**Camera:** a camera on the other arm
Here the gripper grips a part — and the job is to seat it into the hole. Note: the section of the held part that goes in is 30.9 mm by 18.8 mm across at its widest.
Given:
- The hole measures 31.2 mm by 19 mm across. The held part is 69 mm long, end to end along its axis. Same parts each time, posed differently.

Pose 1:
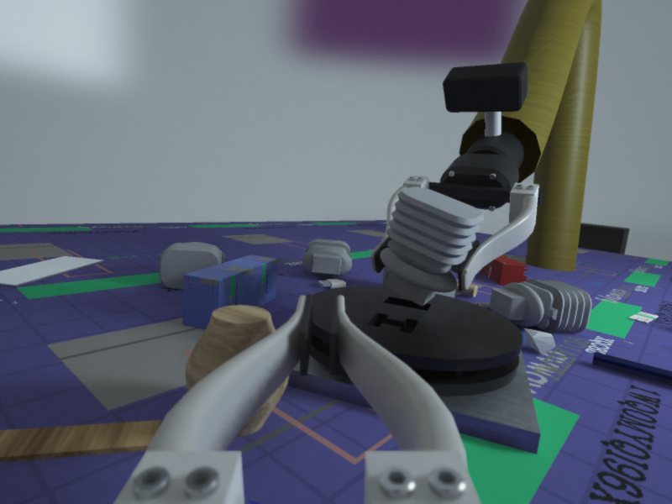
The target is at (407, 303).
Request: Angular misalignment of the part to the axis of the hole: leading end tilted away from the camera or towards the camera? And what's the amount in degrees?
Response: away, 14°
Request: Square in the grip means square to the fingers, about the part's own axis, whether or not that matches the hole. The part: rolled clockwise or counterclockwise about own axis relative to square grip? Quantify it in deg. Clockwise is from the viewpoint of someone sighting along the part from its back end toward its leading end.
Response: clockwise, 1°
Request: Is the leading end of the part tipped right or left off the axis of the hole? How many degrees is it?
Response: left, 11°
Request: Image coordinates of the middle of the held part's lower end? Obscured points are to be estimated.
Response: (409, 292)
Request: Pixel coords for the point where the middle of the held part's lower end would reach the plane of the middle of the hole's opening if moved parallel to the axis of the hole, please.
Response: (407, 303)

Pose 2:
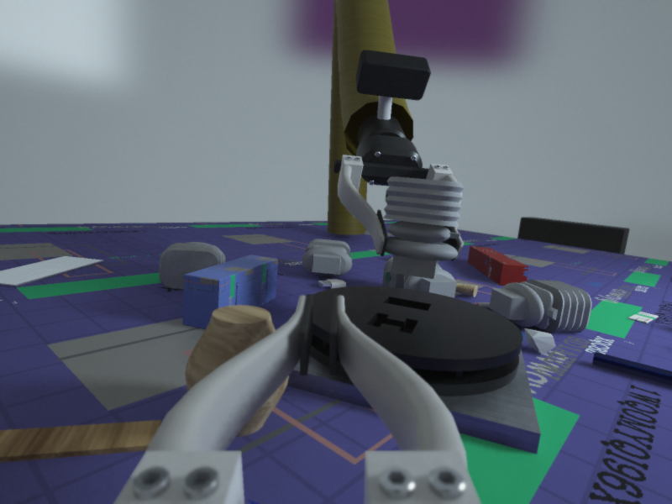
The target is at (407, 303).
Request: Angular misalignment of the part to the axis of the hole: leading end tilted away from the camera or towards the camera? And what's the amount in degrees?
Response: towards, 1°
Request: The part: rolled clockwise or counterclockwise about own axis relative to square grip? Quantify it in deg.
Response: clockwise, 26°
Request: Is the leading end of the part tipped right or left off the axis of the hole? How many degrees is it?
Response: 0°
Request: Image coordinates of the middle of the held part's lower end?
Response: (414, 273)
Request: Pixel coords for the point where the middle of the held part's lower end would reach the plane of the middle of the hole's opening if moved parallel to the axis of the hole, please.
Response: (411, 297)

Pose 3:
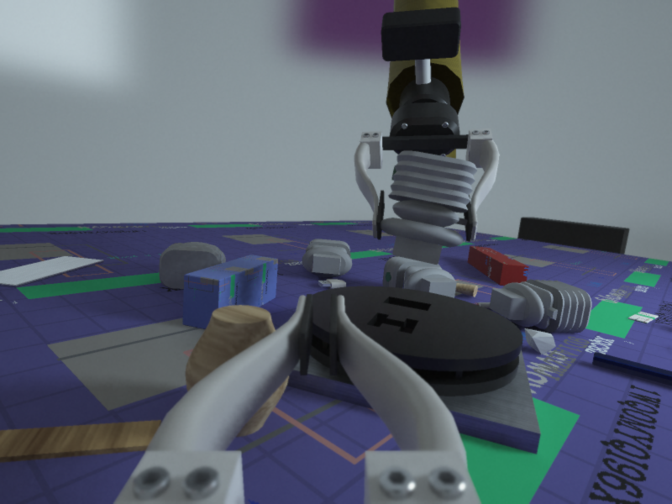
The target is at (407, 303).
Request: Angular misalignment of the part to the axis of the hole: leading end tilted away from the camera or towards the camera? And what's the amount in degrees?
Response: towards, 8°
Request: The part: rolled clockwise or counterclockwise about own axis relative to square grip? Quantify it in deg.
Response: counterclockwise, 1°
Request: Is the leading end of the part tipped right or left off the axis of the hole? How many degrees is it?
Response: left, 6°
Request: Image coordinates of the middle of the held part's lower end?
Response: (414, 259)
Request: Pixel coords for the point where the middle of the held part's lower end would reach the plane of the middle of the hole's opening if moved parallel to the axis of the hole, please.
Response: (408, 304)

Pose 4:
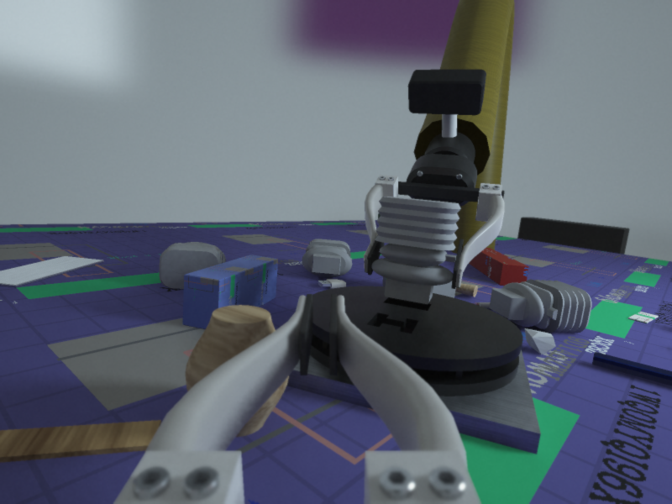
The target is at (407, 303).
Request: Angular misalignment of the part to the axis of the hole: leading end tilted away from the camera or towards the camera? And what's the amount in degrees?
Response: 0°
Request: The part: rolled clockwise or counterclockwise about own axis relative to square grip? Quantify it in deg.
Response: 0°
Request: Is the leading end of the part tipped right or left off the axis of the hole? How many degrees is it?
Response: 0°
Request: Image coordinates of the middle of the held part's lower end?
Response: (408, 297)
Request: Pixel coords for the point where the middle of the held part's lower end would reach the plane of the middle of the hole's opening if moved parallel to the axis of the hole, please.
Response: (407, 303)

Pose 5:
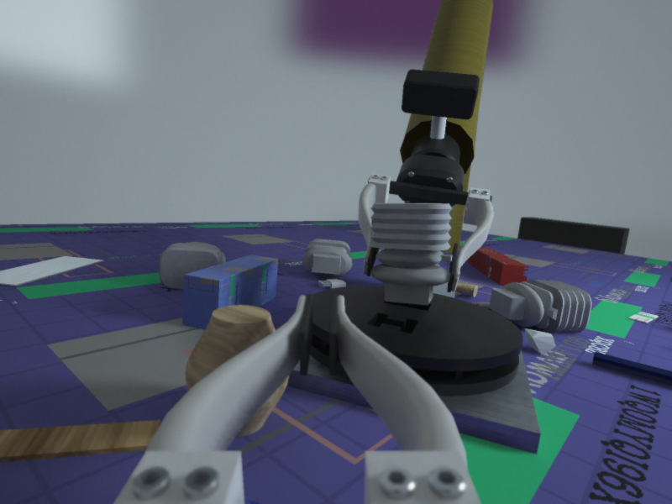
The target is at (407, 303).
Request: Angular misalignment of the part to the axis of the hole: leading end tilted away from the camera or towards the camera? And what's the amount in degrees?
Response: towards, 1°
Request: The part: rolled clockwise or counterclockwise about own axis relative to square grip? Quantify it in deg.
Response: clockwise, 8°
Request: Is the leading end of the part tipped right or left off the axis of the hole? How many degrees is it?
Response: right, 5°
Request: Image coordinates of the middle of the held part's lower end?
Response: (408, 300)
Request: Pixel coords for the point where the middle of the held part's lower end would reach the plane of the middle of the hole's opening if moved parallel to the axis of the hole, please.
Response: (408, 302)

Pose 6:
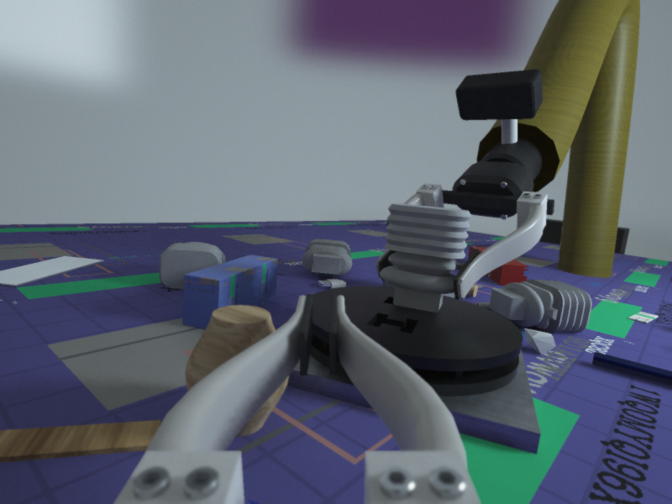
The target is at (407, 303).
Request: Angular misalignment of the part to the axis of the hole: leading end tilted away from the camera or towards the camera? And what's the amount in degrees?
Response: 0°
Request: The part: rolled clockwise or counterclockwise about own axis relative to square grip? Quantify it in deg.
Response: counterclockwise, 18°
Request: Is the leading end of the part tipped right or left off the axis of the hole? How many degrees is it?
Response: 0°
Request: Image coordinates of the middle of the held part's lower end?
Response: (417, 305)
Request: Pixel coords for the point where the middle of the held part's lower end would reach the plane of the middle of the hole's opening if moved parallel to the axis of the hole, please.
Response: (417, 305)

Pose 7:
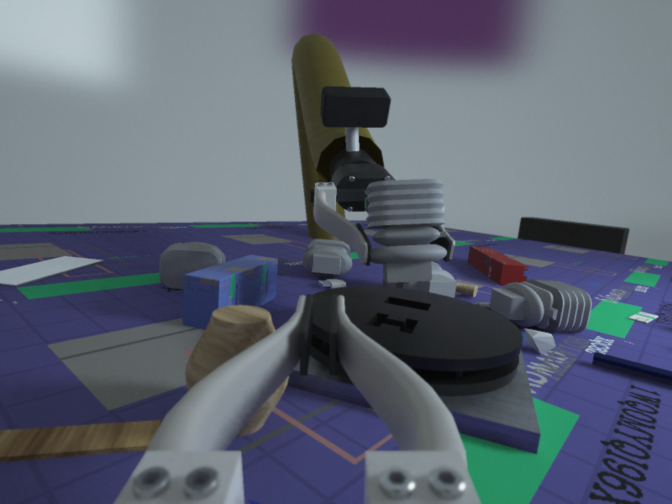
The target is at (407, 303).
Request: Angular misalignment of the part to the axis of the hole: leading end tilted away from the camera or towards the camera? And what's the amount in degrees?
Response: towards, 8°
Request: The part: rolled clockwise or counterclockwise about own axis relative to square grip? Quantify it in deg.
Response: clockwise, 8°
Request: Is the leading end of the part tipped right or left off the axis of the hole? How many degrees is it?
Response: right, 9°
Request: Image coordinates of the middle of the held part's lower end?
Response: (407, 281)
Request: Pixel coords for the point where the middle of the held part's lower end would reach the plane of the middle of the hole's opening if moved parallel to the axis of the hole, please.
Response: (404, 302)

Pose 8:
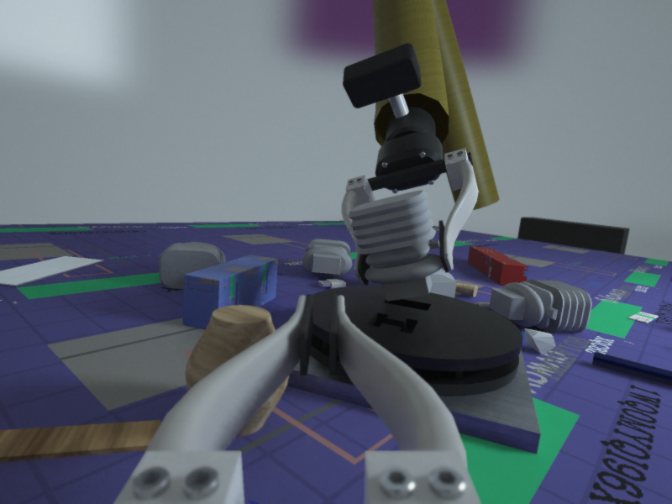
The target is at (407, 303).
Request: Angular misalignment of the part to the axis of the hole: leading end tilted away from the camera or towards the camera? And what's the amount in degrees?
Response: away, 7°
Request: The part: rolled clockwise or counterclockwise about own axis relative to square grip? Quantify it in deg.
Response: 0°
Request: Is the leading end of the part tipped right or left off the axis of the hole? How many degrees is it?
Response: right, 20°
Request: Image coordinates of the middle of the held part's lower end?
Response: (409, 293)
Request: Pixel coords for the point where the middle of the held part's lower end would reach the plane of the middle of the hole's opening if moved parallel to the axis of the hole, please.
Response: (408, 301)
